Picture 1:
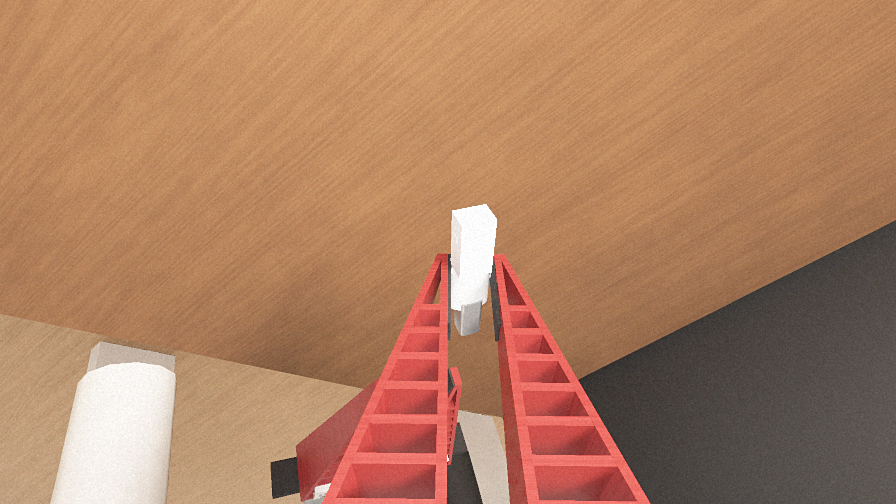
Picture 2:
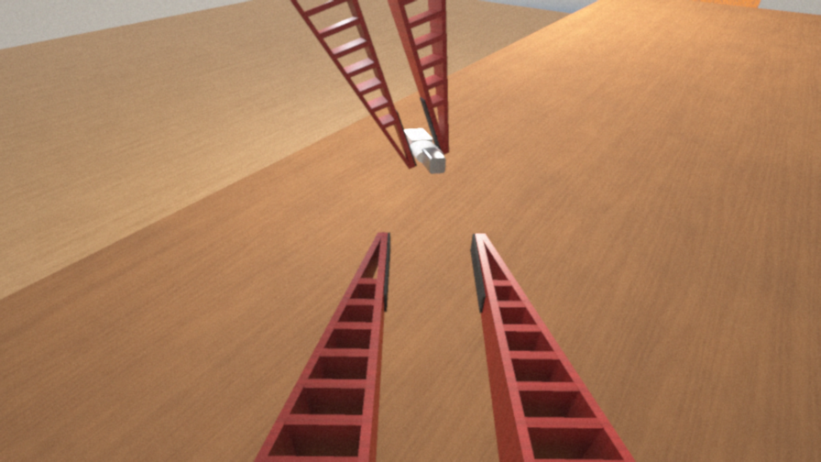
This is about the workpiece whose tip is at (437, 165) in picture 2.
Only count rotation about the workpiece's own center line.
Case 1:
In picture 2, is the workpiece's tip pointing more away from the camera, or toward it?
toward
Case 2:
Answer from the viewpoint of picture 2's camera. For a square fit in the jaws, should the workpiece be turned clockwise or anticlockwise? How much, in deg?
anticlockwise, 20°
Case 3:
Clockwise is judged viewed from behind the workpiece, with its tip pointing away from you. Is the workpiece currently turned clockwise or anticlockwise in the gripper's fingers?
anticlockwise
